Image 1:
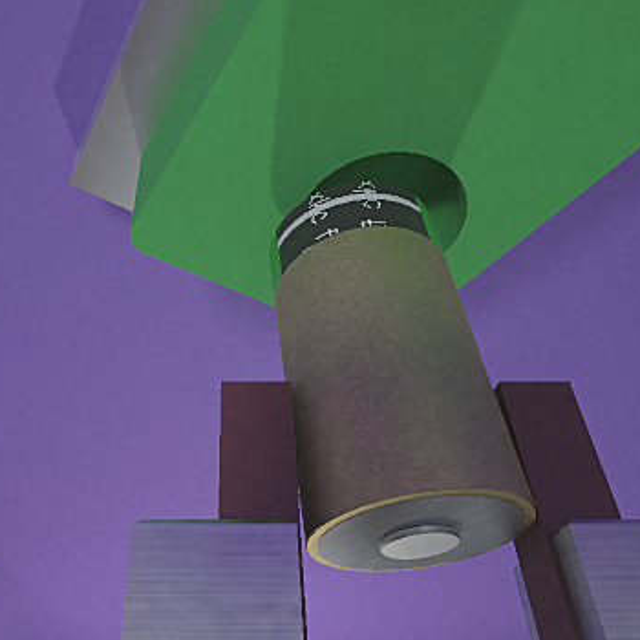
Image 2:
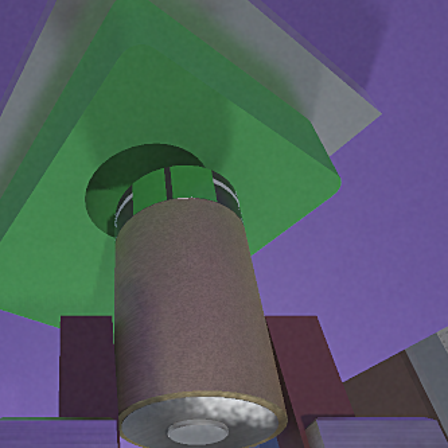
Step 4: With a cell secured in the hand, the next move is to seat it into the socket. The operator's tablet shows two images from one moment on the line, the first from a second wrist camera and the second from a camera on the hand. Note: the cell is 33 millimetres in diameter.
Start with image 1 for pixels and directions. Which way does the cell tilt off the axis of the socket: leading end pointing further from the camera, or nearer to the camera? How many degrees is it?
Nearer, 1 degree
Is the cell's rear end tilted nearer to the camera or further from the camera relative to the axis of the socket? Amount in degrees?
Further, 1 degree
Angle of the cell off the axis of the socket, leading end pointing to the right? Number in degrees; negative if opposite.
-3
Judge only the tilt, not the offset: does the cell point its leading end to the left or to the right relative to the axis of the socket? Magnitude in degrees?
Left, 3 degrees
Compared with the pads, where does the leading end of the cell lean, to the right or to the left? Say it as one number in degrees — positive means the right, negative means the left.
-3
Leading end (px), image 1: (349, 248)
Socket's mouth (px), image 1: (380, 225)
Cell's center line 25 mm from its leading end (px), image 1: (372, 344)
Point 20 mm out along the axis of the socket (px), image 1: (394, 295)
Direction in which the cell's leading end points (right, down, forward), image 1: [-0.06, -0.82, 0.57]
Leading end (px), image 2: (175, 215)
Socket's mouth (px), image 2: (146, 198)
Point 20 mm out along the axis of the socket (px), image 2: (153, 250)
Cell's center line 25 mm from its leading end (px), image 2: (182, 286)
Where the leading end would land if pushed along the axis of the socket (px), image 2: (171, 198)
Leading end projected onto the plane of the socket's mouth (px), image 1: (345, 225)
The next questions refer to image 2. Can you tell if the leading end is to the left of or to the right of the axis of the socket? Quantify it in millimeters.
Right, 6.9 mm
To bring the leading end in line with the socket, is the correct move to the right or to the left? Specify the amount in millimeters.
Left, 6.9 mm
